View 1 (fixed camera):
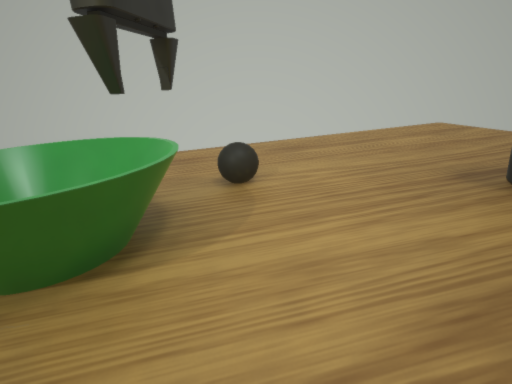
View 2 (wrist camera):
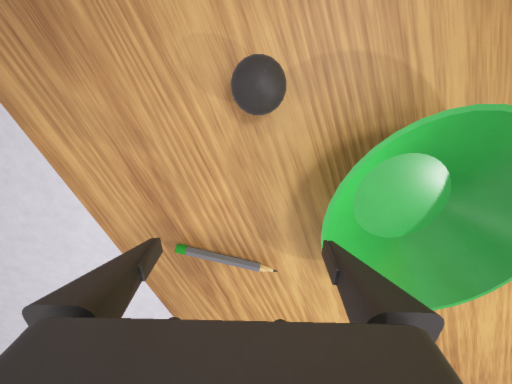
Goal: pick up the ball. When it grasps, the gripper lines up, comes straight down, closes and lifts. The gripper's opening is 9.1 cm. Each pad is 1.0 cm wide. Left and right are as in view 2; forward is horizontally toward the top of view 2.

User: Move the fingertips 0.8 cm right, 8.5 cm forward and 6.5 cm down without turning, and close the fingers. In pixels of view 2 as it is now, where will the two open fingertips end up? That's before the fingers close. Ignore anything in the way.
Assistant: (190, 81) and (326, 81)

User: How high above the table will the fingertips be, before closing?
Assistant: 2.1 cm

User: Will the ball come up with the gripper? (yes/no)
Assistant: yes

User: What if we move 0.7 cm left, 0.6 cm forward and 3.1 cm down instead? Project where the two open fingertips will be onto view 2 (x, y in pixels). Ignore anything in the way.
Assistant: (168, 208) and (301, 210)

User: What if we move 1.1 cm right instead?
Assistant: (181, 244) and (341, 247)

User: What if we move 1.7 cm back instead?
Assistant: (166, 267) and (318, 269)

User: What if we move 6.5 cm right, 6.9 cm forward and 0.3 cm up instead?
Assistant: (283, 119) and (501, 120)

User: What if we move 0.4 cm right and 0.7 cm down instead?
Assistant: (174, 236) and (326, 238)

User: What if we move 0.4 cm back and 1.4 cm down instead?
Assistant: (171, 234) and (315, 237)

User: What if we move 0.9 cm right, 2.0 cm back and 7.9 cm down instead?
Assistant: (209, 208) and (308, 209)

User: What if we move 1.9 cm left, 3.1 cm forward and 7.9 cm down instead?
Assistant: (170, 154) and (280, 155)
